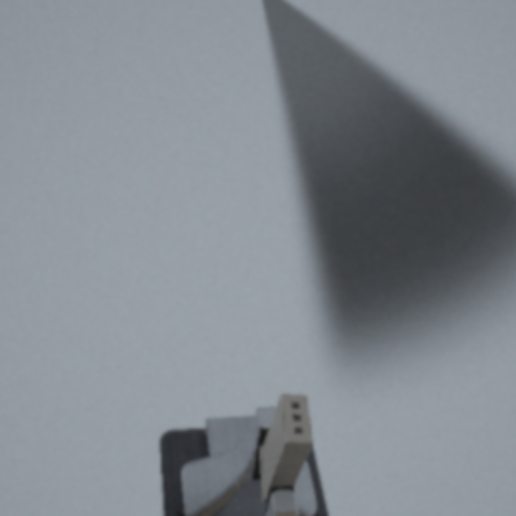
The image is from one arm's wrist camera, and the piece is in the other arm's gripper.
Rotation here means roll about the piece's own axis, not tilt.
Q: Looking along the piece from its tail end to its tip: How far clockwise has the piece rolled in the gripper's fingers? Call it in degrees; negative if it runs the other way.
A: -5
